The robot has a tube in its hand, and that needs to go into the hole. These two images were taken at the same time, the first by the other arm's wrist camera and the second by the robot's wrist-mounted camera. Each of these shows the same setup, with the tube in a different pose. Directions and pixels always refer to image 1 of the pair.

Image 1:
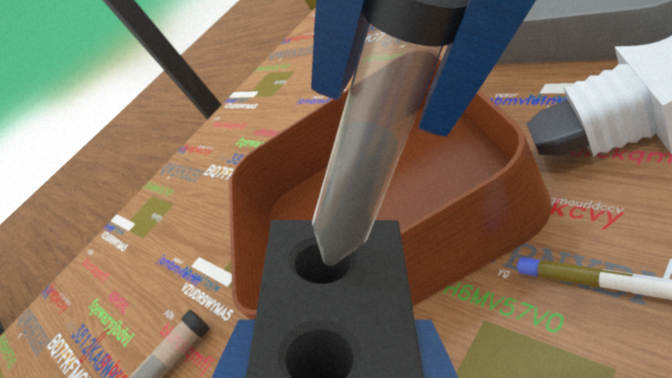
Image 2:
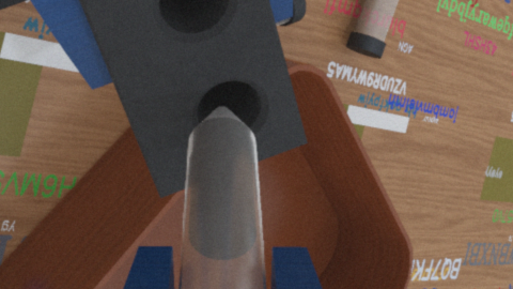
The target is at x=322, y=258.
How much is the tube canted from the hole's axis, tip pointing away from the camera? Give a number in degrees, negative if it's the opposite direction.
5

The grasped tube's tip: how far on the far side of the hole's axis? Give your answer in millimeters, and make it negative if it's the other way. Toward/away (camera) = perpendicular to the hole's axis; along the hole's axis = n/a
-1.4

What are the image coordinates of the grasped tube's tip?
x=329, y=260

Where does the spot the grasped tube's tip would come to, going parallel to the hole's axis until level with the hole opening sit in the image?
x=329, y=262

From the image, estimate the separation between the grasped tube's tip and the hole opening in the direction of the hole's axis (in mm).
0.6

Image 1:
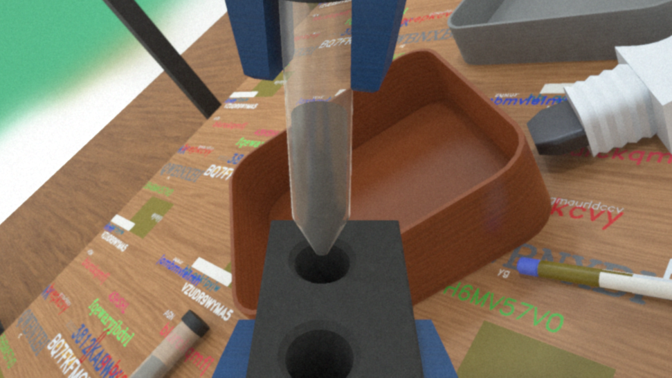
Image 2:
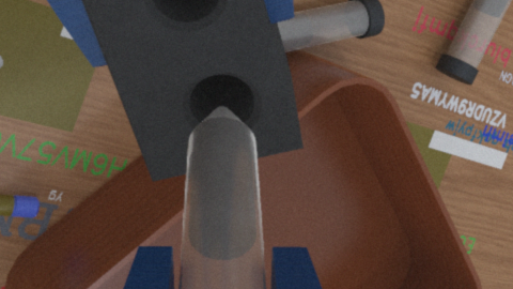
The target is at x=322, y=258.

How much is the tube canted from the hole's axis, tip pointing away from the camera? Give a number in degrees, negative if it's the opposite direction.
0

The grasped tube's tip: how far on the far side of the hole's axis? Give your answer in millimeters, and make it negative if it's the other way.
0.0

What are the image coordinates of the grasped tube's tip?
x=322, y=250

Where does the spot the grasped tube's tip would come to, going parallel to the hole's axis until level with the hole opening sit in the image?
x=322, y=258

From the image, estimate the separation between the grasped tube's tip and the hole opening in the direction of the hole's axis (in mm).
3.1

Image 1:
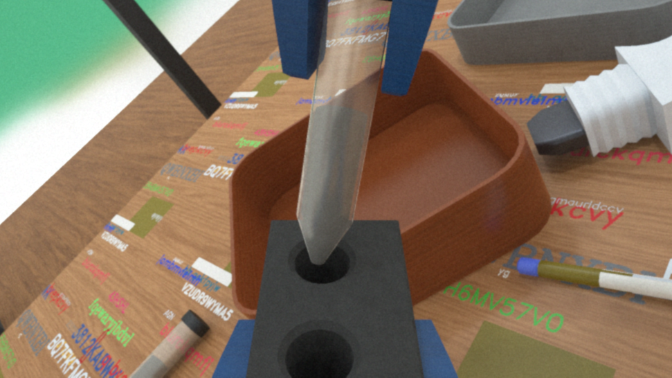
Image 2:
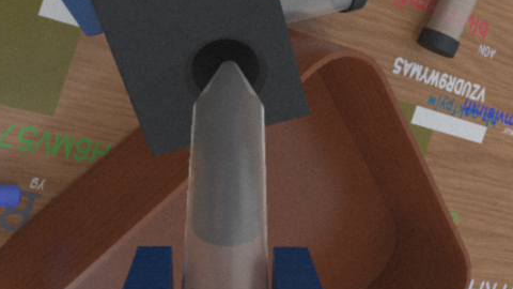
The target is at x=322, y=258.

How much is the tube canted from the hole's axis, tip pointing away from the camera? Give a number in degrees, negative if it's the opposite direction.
-13

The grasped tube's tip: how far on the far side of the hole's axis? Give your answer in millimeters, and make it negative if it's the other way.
-1.6

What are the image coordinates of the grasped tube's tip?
x=317, y=261

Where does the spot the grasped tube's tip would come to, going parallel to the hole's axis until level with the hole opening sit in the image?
x=317, y=262

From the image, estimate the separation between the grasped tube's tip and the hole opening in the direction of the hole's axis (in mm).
0.7

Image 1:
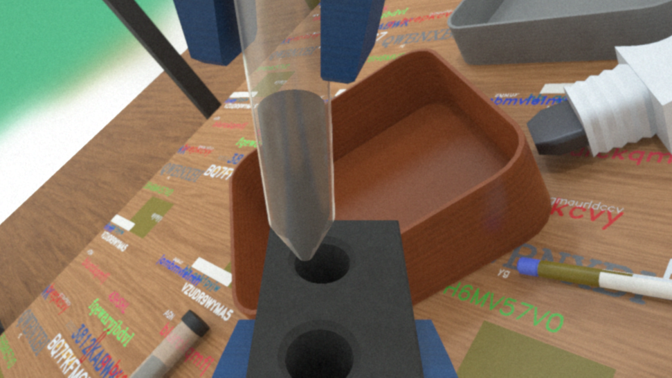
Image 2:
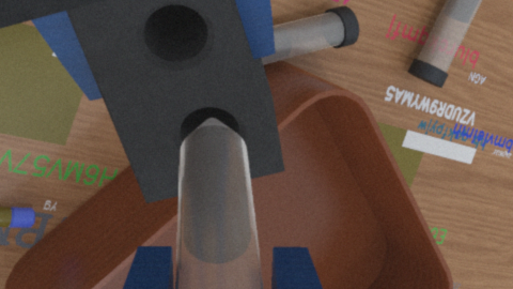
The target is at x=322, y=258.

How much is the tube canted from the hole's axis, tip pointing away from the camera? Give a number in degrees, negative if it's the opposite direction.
5

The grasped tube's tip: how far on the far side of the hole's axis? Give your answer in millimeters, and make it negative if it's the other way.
-12.1

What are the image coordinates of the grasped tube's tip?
x=305, y=254

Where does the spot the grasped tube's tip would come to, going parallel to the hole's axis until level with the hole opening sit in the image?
x=307, y=291

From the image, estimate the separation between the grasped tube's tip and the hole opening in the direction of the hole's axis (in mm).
13.4

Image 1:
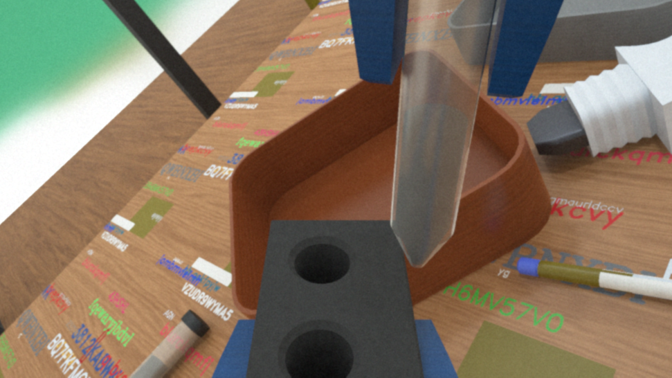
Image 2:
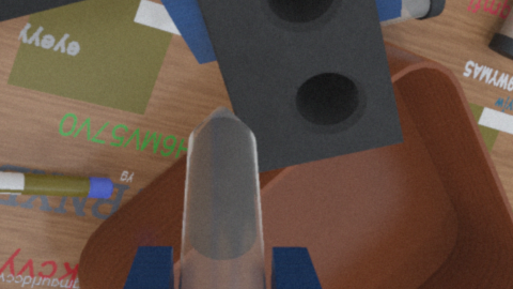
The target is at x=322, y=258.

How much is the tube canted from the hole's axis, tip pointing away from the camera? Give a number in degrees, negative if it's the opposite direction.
3

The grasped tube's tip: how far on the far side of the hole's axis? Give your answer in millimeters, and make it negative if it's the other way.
-7.5

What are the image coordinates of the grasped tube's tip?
x=417, y=262

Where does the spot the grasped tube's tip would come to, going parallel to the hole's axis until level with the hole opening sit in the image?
x=414, y=284

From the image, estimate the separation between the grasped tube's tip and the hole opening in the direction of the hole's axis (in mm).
8.3

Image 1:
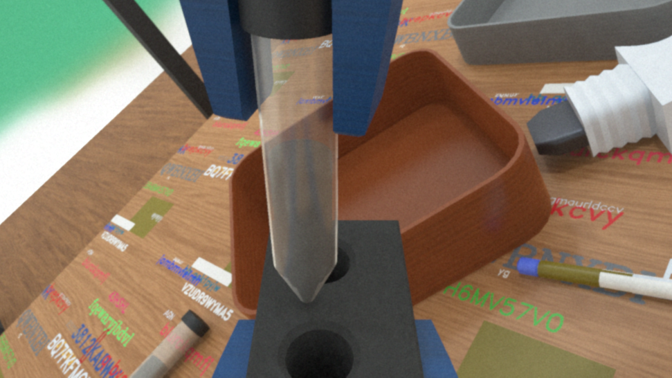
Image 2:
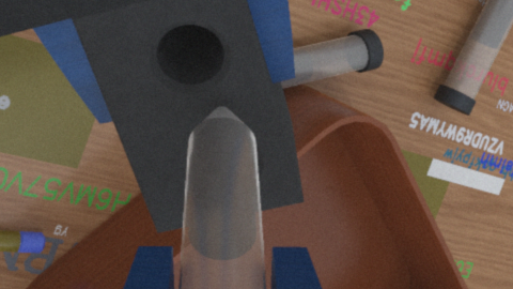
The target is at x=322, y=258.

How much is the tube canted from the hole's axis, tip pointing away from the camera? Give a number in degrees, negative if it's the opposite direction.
0

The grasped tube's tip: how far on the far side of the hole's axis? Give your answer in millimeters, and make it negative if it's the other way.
-15.7

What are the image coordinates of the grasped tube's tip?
x=307, y=297

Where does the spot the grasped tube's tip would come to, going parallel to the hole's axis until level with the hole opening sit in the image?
x=307, y=301

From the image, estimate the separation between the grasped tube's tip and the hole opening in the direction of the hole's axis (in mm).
1.8
